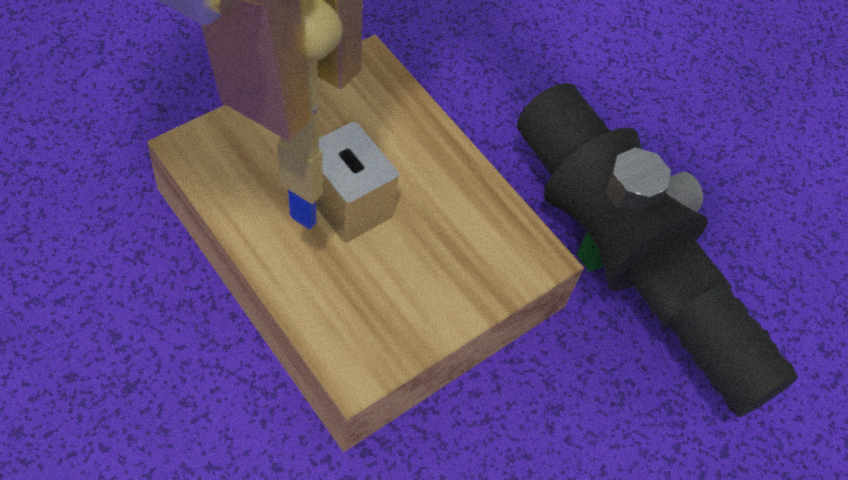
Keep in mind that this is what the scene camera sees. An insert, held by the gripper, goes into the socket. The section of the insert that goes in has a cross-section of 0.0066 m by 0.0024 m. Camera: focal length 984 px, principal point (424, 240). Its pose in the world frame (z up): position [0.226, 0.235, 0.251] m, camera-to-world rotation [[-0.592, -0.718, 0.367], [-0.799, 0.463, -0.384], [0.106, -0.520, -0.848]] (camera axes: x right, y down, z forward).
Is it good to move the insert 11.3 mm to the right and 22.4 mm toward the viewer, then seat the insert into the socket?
No. That move goes the wrong way. Swing the insert's tail end 2 degrees toward the viewer, pivoting on its tip. Roll it 19 degrees clockwise, as seen from its tail end. Move the insert 11.3 mm to the right and 22.4 mm away from the viewer. Then push it straight in.

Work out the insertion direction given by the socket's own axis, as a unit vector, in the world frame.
[0.00, 0.00, -1.00]

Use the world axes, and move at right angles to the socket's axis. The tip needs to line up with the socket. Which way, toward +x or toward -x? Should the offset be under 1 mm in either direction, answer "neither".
+x

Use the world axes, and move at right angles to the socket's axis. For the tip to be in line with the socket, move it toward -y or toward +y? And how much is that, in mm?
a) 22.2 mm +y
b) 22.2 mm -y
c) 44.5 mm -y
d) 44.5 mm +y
b

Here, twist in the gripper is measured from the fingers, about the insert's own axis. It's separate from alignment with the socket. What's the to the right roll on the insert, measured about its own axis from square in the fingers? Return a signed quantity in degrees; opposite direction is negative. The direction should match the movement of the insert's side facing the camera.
0

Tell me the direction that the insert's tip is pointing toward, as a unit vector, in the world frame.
[-0.05, 0.00, -1.00]
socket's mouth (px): (351, 160)
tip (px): (303, 221)
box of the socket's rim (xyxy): [338, 148, 365, 173]
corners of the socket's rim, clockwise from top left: (338, 153), (348, 148), (365, 168), (354, 173)
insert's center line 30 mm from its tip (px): (299, 142)
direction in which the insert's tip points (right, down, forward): [-0.07, 0.55, 0.83]
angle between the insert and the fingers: 2 degrees
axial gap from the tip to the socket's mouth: 4.9 mm
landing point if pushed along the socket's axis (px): (303, 232)
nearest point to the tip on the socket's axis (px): (352, 149)
